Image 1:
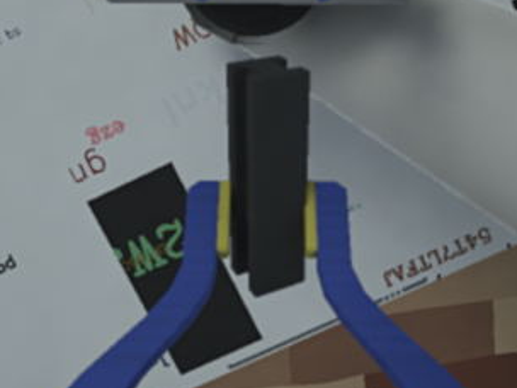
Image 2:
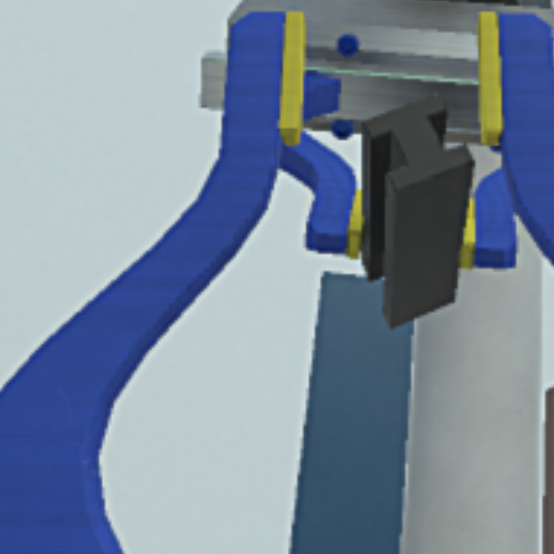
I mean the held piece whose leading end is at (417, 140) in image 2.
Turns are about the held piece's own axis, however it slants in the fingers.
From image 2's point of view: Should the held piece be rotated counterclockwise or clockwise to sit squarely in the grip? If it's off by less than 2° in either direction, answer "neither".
Clockwise
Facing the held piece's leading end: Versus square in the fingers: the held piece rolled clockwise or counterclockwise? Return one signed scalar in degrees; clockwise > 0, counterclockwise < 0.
-29
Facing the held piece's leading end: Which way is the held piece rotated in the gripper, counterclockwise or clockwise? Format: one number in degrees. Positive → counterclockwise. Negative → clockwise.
29
